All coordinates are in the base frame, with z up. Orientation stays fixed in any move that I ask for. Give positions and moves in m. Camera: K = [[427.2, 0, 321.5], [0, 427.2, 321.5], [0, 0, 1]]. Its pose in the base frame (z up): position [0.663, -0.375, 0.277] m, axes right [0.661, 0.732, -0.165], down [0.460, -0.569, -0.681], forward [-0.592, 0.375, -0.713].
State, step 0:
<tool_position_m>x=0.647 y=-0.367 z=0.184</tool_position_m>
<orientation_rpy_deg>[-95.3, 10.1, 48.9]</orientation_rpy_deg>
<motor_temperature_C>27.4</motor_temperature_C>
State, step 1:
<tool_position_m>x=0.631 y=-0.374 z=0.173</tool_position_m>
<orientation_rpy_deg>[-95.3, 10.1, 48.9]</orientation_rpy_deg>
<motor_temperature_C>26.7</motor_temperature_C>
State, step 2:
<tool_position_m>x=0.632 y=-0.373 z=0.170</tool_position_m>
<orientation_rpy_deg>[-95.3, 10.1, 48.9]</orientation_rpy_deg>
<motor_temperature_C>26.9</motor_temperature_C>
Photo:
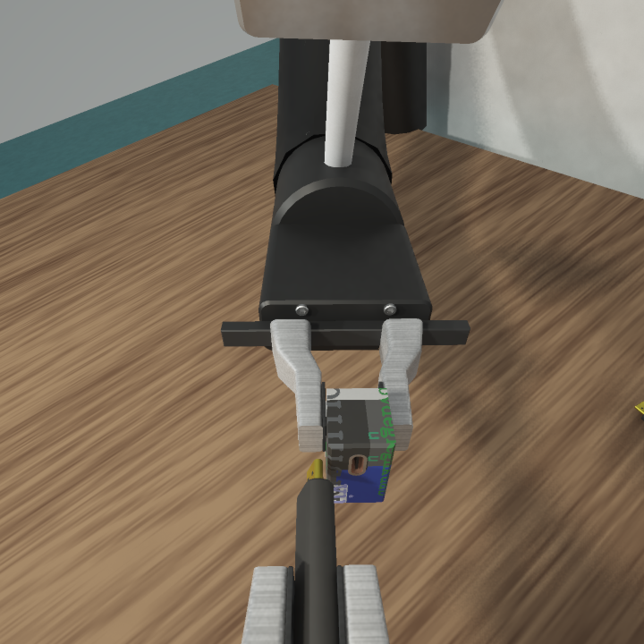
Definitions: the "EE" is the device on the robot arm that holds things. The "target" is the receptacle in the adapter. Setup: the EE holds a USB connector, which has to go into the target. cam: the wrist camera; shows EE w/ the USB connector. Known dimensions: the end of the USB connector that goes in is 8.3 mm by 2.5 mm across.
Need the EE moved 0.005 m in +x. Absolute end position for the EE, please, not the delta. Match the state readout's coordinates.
x=0.637 y=-0.373 z=0.170
